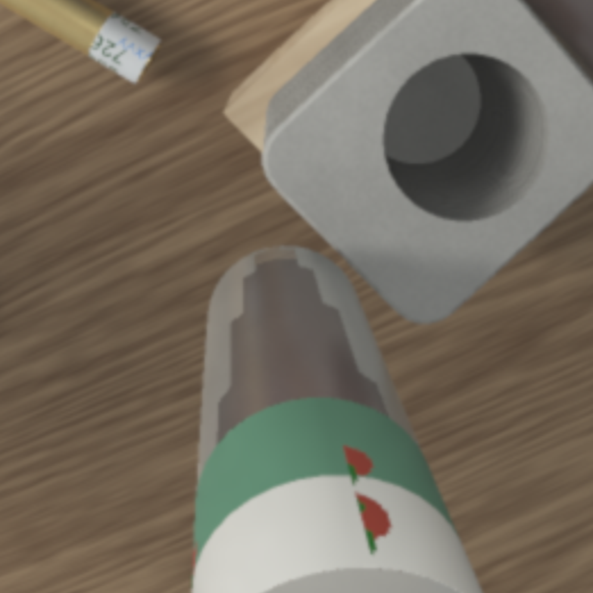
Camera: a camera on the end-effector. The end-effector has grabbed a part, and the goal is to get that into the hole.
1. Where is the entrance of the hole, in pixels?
[467, 138]
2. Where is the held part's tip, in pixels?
[284, 318]
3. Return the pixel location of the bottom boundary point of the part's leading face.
[287, 381]
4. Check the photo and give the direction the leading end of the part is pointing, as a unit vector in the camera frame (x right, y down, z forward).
[-0.18, -0.24, 0.96]
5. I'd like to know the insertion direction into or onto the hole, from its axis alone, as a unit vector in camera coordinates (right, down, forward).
[-0.14, -0.24, 0.96]
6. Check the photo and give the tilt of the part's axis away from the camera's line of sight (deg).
19 degrees
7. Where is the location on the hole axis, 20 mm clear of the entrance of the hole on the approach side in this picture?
[492, 157]
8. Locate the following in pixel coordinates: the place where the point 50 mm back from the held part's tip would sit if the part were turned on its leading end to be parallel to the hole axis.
[289, 443]
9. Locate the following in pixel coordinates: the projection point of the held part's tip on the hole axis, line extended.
[469, 140]
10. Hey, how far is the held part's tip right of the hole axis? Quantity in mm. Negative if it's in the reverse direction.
-32.7
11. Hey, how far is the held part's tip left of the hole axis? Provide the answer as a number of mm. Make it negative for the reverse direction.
32.7
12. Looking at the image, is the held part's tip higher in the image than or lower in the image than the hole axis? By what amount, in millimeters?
Lower, 30.8 mm
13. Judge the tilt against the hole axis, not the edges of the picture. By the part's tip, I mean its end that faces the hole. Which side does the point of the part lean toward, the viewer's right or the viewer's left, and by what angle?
The viewer's left, 2°
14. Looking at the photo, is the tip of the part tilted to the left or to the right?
To the left.
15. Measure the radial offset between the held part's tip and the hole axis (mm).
45.0 mm
